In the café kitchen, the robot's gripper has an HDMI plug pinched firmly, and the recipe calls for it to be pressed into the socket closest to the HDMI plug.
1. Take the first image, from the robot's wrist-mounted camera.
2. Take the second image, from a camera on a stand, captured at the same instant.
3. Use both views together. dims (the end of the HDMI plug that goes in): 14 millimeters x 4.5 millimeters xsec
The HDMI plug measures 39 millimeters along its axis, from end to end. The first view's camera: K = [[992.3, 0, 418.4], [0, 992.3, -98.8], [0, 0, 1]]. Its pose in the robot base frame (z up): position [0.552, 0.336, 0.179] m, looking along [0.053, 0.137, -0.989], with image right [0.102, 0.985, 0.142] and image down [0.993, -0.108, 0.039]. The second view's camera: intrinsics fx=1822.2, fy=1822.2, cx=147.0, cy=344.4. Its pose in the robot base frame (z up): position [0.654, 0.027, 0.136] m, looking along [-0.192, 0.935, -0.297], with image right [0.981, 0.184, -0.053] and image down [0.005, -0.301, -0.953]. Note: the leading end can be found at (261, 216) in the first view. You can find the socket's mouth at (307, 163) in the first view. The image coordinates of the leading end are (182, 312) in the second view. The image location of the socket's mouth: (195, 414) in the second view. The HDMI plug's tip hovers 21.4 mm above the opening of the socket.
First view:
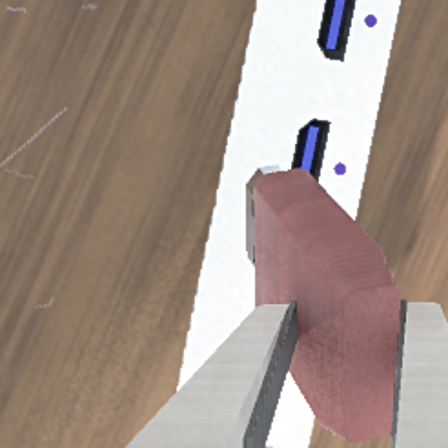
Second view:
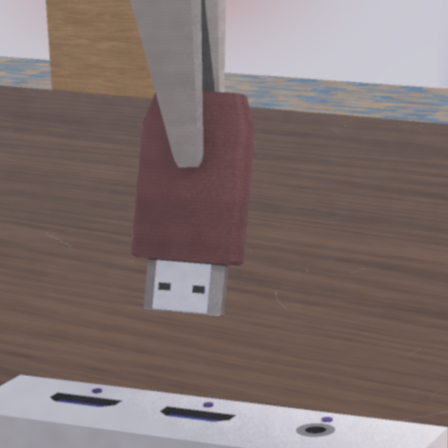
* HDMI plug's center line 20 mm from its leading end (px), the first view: (310, 282)
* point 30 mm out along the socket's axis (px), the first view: (314, 234)
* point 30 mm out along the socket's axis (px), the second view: (187, 255)
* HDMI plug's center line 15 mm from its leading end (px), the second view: (190, 227)
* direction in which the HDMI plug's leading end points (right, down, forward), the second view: [-0.09, 1.00, 0.03]
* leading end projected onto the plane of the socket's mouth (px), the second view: (188, 427)
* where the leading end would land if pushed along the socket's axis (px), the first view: (263, 168)
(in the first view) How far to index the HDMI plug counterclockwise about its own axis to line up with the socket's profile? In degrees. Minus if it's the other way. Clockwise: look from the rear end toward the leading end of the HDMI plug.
-13
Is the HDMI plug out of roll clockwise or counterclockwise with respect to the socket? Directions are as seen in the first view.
counterclockwise
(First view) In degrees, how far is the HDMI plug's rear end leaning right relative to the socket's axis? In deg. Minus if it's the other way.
17
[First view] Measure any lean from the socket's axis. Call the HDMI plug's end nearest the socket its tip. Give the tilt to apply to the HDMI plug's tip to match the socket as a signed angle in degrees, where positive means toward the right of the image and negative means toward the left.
+17°
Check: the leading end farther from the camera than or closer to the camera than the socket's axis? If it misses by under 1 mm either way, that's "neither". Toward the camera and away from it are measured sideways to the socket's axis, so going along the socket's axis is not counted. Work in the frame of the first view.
neither
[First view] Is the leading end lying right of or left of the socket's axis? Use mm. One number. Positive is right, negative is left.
-6.7
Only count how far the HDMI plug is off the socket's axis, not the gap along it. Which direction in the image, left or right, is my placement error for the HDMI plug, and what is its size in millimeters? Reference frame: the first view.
Left, 6.7 mm
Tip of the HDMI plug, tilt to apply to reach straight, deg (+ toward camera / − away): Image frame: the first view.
-4°
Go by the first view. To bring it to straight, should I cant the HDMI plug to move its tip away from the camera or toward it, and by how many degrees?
Tip away from the camera, 4°
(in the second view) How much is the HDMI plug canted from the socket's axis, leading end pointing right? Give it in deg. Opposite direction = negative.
-8
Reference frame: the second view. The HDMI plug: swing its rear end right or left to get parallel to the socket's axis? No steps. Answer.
left
